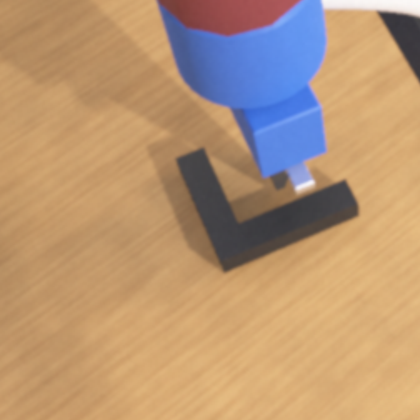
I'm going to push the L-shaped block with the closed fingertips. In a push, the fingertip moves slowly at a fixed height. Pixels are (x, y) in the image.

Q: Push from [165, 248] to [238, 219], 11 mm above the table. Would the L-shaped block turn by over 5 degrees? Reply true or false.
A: false
